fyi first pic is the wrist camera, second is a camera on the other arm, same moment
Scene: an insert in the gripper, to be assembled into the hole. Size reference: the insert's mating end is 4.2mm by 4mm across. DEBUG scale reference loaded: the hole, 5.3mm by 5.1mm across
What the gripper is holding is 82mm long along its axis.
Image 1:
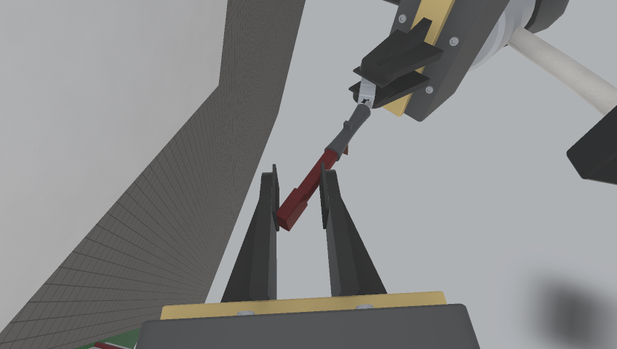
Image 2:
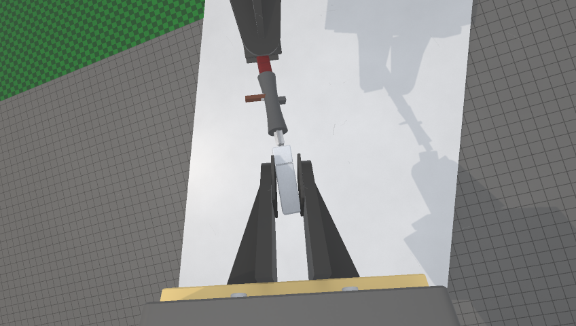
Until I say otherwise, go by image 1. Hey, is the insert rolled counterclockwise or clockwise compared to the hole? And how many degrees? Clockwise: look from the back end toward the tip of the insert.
Hard to tell from this view: probably between 9 deg clockwise and 21 deg counterclockwise. A closer look or another angle would help.
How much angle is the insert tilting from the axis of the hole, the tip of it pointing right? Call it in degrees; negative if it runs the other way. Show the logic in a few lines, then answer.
Tip at (369, 103)
50 mm back along its center line: (322, 168)
If it were straight, that would be at (359, 179)
The difference has a component of 38.6 px left
At about 2.2 px/mm, that's 38.6 / 2.2 = 17.5 mm
Its back end leans asin(17.5 / 50) = 20° that way, so its tip points right
Final answer: +20
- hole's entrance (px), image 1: (365, 101)
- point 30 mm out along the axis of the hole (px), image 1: (359, 143)
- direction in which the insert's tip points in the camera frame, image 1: [0.54, -0.71, 0.45]
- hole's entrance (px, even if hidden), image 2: (280, 146)
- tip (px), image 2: (280, 144)
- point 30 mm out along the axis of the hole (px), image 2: (270, 85)
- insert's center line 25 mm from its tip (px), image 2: (271, 101)
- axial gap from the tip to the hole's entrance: 0.8 mm
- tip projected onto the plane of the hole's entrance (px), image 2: (281, 146)
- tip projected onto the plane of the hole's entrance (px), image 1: (369, 102)
